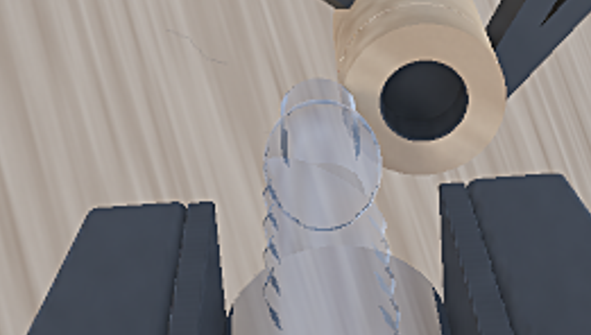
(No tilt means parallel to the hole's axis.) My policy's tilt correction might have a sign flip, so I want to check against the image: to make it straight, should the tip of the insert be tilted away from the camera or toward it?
The tip should be tilted away from the camera.
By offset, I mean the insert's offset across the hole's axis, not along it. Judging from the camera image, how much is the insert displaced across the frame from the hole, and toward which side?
11.5 mm toward the left
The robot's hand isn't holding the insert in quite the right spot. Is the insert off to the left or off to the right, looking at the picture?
It's off to the left.
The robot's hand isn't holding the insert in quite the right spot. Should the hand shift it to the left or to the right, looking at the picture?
It should shift it to the right.
